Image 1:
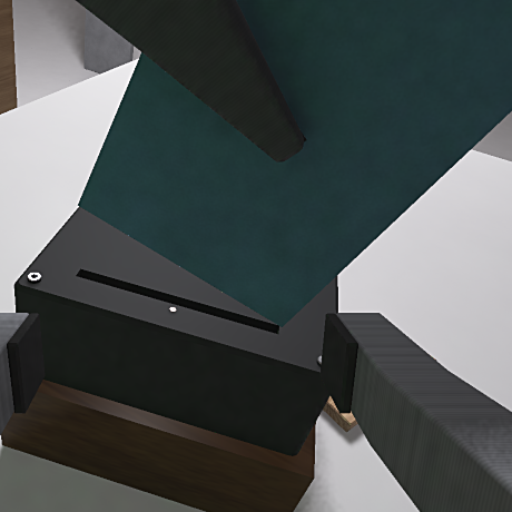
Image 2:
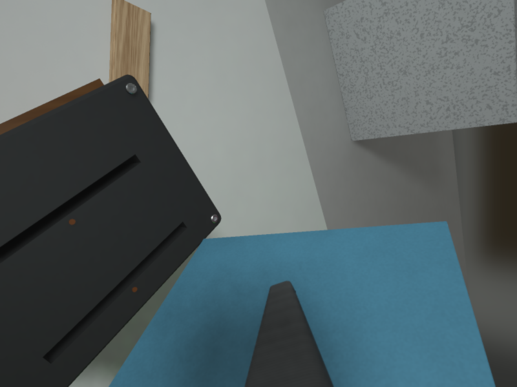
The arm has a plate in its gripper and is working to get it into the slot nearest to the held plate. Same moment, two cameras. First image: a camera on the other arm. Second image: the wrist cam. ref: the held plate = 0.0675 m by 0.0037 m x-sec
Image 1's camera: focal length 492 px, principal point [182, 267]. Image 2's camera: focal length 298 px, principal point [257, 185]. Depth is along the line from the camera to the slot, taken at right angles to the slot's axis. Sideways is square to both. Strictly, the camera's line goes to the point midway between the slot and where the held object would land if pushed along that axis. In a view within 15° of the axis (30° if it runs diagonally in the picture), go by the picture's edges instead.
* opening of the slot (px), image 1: [176, 300]
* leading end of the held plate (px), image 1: [183, 264]
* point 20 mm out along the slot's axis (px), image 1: [186, 251]
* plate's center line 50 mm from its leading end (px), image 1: [282, 122]
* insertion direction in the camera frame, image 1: [-0.16, 0.77, 0.61]
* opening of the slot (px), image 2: [127, 281]
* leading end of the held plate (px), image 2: [164, 305]
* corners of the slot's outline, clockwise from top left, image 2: [42, 357], [182, 221], [187, 227], [51, 363]
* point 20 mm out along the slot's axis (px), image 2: [150, 293]
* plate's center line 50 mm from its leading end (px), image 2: [291, 312]
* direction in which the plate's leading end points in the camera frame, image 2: [-0.88, 0.14, 0.45]
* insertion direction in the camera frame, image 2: [-0.72, 0.00, 0.69]
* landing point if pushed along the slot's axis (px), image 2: [139, 292]
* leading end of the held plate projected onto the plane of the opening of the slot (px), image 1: [172, 316]
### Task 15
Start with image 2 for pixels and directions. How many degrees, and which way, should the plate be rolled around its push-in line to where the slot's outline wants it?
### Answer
2° counterclockwise.
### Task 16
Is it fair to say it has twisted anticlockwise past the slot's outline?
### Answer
No
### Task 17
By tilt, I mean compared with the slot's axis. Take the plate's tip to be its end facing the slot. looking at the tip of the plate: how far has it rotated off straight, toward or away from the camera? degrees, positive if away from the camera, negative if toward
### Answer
-9°
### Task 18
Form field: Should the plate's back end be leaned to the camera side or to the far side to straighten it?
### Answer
The back end should be leaned 9° to the camera side.
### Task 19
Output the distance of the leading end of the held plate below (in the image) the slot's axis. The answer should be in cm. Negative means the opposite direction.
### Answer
0.13
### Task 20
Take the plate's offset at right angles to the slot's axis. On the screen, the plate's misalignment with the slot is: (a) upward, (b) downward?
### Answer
(b) downward
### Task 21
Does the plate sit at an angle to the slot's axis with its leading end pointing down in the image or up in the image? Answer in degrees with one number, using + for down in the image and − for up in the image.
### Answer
16
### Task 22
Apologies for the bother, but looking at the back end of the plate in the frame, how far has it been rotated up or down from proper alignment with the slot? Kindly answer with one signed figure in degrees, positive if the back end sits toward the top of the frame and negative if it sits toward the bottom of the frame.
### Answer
+16°
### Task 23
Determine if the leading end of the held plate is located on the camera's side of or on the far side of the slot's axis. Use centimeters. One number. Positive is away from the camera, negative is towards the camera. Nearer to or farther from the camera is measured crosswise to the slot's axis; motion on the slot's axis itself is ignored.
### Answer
0.73
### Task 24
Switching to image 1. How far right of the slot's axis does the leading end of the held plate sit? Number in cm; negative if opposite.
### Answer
-0.02
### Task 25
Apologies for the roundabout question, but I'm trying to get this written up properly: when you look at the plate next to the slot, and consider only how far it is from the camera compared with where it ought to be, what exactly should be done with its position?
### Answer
Move it farther from the camera
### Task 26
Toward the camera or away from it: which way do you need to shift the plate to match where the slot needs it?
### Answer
Away
